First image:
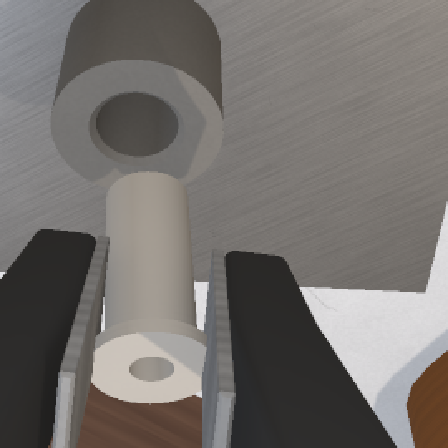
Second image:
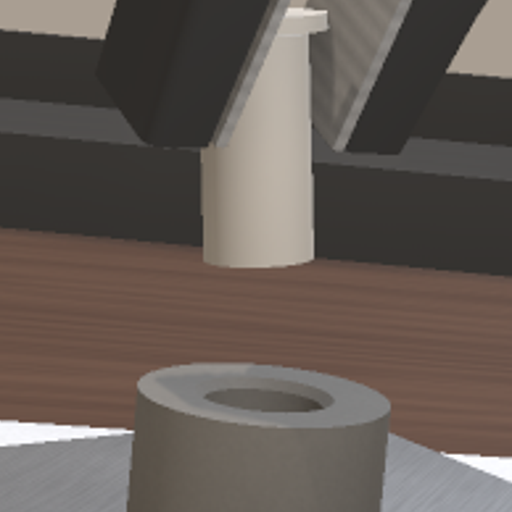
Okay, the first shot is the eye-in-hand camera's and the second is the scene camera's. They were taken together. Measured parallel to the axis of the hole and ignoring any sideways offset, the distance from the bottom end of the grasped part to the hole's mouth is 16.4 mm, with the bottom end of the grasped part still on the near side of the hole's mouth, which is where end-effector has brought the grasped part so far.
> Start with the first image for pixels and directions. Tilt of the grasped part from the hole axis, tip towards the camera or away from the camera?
towards
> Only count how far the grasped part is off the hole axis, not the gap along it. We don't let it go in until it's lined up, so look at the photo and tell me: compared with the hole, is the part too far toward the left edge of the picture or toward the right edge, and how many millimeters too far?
Toward the right edge, 2.6 mm
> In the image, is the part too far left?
No
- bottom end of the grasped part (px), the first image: (147, 198)
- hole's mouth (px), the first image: (136, 129)
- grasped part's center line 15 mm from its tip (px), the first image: (149, 280)
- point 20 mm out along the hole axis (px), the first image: (129, 214)
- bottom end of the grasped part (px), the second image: (258, 258)
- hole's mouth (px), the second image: (264, 394)
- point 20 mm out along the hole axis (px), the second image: (279, 228)
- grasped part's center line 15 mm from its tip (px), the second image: (255, 131)
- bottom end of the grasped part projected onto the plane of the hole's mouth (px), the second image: (246, 395)
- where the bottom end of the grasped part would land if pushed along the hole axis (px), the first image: (151, 130)
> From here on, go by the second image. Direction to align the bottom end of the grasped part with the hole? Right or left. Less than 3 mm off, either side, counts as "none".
none
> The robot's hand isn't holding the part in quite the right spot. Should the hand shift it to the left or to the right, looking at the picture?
It should shift it to the right.
